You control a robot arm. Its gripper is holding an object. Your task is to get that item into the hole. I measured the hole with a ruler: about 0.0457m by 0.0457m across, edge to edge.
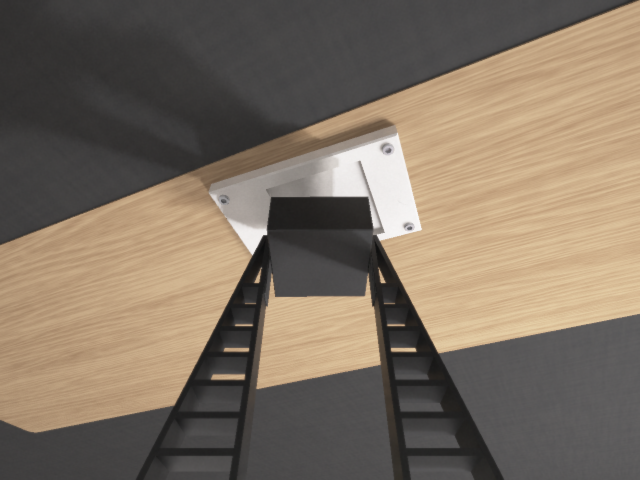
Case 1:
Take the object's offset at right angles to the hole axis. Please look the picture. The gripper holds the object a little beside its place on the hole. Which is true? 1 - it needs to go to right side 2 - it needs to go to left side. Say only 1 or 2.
1

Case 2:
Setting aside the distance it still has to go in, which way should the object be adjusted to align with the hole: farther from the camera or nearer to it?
Farther

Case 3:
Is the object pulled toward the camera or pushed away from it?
pulled

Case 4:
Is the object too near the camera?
Yes

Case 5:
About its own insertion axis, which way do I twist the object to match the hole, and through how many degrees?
Counterclockwise, through 20.0 degrees.

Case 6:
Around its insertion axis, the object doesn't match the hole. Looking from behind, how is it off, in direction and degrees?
Clockwise by 20.0°

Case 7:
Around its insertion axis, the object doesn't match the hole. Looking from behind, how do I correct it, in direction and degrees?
Counter-clockwise by 20.0°
